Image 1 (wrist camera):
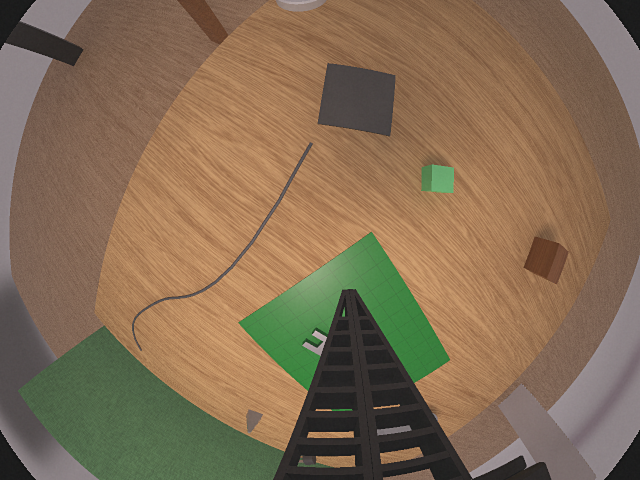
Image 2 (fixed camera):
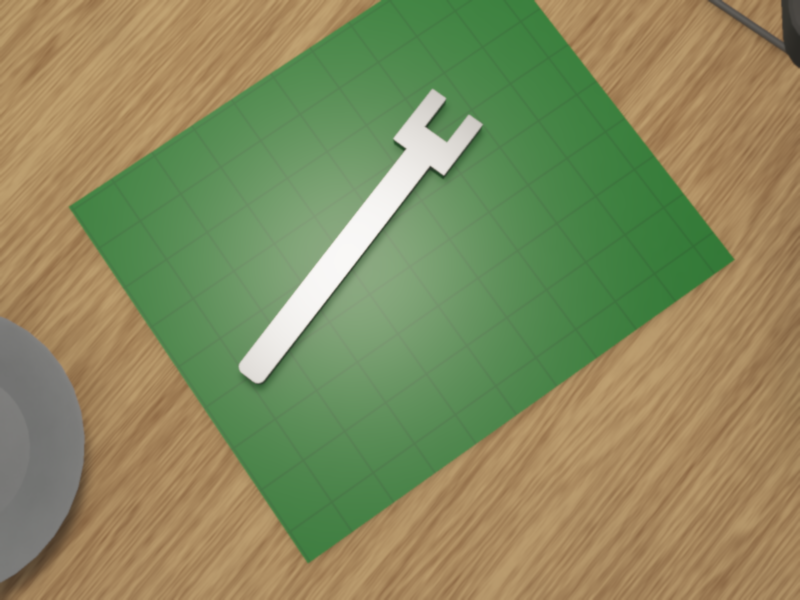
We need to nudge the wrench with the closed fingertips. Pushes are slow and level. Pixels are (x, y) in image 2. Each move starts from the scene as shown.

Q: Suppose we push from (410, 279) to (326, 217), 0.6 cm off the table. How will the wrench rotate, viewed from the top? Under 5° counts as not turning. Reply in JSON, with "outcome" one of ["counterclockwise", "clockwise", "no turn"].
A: {"outcome": "clockwise"}

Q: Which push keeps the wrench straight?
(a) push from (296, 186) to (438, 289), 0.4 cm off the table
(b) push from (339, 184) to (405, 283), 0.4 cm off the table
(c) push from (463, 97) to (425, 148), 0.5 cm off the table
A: (c)

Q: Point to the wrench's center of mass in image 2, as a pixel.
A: (364, 228)

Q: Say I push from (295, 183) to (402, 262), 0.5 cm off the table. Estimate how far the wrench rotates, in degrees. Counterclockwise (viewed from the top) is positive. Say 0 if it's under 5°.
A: 23

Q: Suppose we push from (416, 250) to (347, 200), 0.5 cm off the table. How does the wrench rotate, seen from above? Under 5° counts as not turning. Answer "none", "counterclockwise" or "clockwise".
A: counterclockwise

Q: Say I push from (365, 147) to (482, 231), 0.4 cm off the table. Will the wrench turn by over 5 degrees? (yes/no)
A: yes

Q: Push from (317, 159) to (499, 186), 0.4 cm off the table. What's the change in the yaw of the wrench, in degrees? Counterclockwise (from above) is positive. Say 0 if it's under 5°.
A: -30

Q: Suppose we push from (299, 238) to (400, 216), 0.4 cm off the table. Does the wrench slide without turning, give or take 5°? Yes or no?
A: Yes

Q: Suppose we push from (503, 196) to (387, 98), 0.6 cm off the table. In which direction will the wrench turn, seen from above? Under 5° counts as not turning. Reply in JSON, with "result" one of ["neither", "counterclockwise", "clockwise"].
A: {"result": "counterclockwise"}

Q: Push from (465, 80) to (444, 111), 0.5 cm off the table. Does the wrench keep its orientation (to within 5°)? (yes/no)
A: yes

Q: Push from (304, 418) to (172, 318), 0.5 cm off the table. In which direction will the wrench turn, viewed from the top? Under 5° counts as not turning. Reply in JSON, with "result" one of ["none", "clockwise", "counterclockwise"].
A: {"result": "clockwise"}

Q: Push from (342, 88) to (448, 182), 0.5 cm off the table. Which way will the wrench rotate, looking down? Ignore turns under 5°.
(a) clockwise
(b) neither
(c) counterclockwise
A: a

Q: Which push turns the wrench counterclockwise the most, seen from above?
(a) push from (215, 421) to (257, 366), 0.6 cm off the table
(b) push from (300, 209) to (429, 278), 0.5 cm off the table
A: (b)

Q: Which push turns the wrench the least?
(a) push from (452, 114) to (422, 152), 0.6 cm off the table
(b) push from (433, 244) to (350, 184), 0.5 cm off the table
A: (a)
